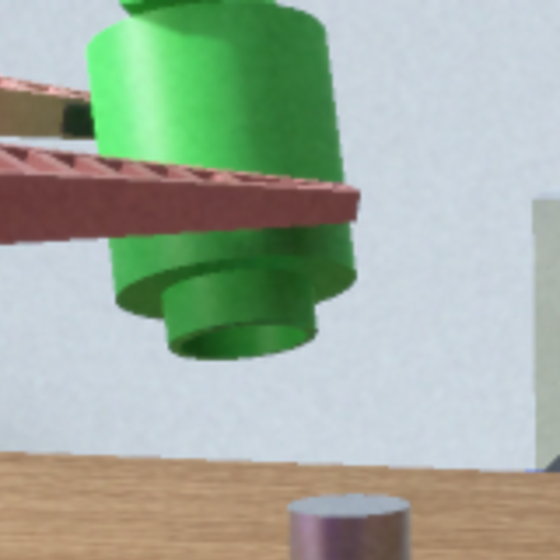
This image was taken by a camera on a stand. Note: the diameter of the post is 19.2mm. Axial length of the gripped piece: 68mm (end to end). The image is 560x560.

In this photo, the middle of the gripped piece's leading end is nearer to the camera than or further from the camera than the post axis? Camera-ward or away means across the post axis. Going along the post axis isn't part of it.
further

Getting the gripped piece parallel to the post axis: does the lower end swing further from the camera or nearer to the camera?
further

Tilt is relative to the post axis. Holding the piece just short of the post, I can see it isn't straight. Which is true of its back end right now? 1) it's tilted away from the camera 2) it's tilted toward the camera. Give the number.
1

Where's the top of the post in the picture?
(349, 505)

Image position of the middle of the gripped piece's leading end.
(243, 342)

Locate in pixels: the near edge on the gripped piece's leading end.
(238, 324)

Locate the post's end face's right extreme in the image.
(410, 503)

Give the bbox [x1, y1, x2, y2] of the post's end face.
[288, 494, 410, 516]

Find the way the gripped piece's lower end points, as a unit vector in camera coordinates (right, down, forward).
[0.13, 0.99, -0.06]

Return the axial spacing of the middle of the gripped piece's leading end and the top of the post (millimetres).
24.1 mm

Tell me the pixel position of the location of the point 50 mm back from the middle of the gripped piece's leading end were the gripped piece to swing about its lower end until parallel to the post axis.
(230, 12)

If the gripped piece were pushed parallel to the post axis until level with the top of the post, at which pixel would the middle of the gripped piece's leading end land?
(249, 493)
